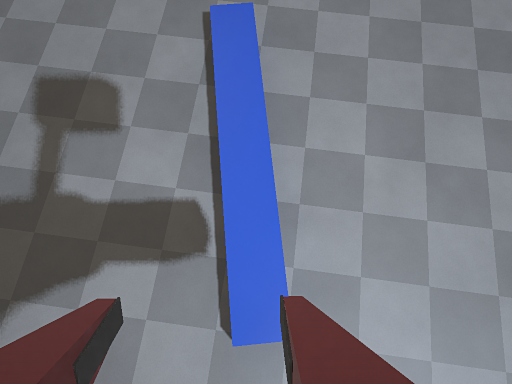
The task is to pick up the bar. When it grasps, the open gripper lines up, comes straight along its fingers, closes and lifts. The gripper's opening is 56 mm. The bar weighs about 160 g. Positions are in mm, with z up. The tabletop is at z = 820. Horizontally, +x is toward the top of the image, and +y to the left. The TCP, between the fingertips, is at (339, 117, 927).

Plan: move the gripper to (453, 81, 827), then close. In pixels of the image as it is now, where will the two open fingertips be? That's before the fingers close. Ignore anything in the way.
(240, 146) and (315, 145)

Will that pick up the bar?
No.
